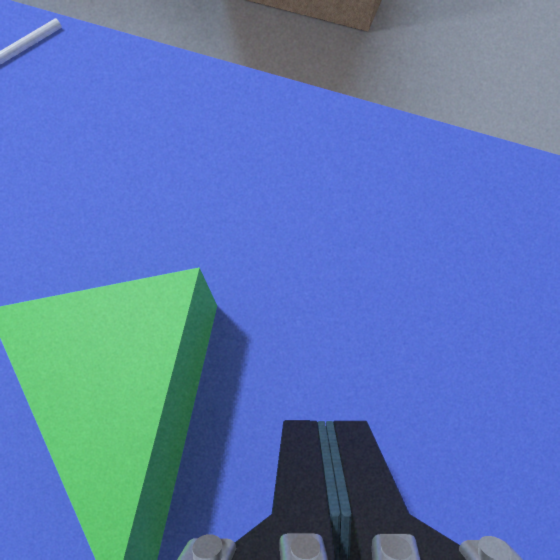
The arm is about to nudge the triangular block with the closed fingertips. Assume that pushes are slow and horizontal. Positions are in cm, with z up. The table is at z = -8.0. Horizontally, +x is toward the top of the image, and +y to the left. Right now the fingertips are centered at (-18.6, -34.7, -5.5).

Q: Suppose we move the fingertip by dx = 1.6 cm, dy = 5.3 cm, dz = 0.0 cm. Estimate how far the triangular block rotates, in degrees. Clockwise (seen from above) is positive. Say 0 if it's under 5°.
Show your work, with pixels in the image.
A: The push goes from (324, 447) to (124, 384).
In the image, it goes mostly left.
The center of mass is at (123, 384). Projected to the push's height, it's at (112, 379).
The push's line passes through the center of mass.
Pushing left, through the center of mass, slides it with almost no turn.
Answer: 0

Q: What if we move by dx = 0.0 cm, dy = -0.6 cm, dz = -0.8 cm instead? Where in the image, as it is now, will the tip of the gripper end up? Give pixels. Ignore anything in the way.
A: (345, 447)

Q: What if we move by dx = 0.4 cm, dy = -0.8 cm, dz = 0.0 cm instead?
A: (355, 429)

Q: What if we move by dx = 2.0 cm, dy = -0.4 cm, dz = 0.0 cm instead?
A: (335, 369)

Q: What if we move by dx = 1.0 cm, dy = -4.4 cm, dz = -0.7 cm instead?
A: (481, 407)
